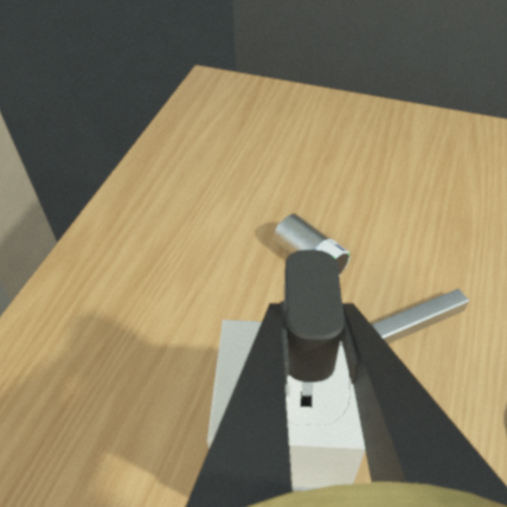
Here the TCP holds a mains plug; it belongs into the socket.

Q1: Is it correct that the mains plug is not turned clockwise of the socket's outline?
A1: Yes

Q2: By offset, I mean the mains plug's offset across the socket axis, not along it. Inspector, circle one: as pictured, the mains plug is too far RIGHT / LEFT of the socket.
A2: Left

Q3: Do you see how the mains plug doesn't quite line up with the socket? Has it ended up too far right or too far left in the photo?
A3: It's ended up too far left.
